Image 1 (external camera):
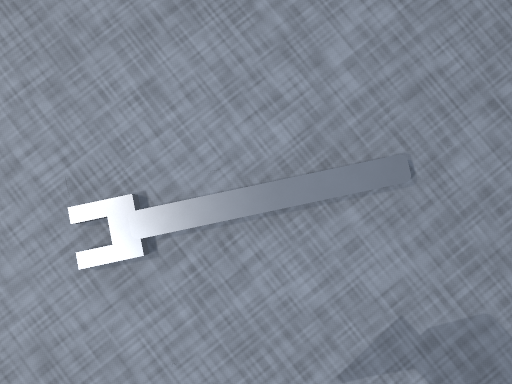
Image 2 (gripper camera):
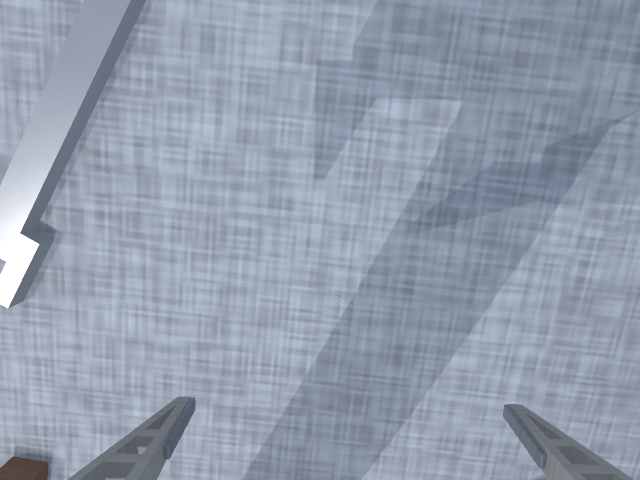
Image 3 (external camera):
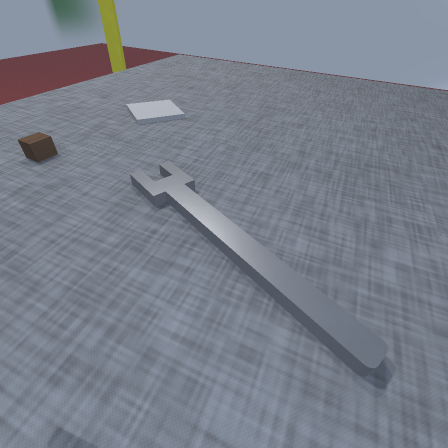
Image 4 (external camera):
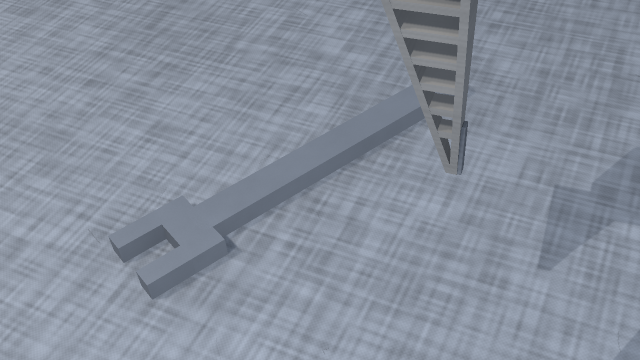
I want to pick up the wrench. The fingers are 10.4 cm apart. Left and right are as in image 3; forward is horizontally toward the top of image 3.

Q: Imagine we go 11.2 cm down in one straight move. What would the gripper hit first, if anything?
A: Nothing
